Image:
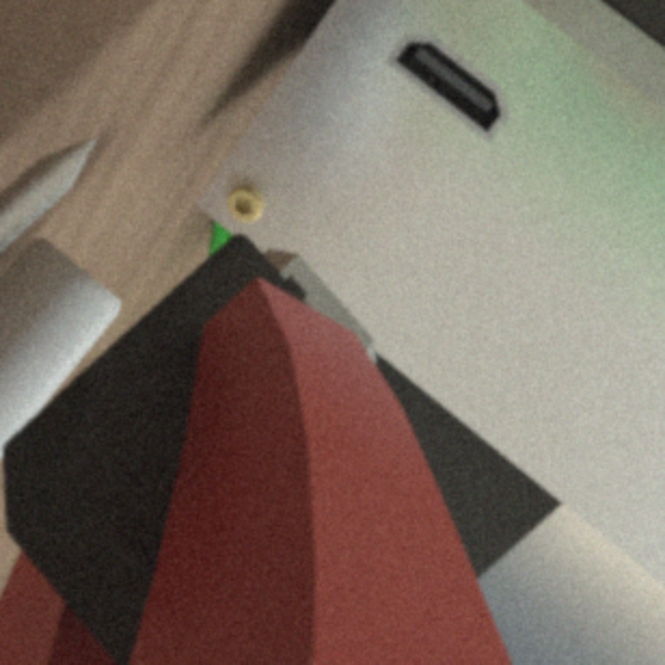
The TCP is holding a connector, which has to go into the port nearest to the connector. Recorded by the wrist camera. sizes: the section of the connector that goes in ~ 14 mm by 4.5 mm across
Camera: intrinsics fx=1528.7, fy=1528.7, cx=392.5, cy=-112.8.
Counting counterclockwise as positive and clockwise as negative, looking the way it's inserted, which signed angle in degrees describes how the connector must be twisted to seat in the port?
10°

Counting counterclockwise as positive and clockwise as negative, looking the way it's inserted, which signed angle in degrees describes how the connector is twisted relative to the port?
-10°

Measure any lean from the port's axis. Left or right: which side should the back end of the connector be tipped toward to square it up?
Left

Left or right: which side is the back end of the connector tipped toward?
Right

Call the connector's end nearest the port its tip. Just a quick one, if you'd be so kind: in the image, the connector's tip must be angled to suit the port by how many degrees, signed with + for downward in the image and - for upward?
-5°

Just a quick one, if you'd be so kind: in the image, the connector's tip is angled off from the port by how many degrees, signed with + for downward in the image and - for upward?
+5°

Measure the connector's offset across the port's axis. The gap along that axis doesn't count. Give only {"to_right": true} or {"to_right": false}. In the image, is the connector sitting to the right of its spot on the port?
{"to_right": true}

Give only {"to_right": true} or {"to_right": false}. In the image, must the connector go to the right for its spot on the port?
{"to_right": false}

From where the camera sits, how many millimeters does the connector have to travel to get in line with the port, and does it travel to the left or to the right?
5 mm, to the left
